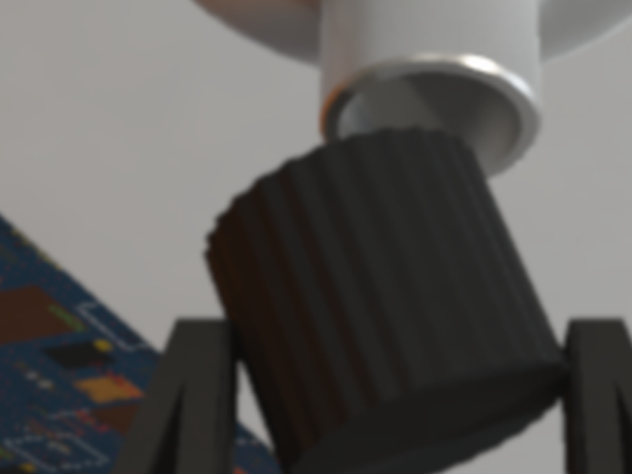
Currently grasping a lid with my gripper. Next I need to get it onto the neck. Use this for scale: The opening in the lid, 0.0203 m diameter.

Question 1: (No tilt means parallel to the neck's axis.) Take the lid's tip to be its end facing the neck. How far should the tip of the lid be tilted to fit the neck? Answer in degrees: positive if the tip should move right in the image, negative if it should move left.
+21°

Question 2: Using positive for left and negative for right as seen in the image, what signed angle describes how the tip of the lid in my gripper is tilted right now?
21°

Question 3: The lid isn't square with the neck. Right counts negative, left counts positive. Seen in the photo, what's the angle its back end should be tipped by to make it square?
21°

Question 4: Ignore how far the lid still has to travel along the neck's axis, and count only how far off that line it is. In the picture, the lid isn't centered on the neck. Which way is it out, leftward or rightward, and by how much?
Leftward, 7.6 mm

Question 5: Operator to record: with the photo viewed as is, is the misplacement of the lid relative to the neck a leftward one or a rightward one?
Leftward

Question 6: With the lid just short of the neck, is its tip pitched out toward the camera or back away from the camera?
Out toward the camera

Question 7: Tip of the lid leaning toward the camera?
Yes
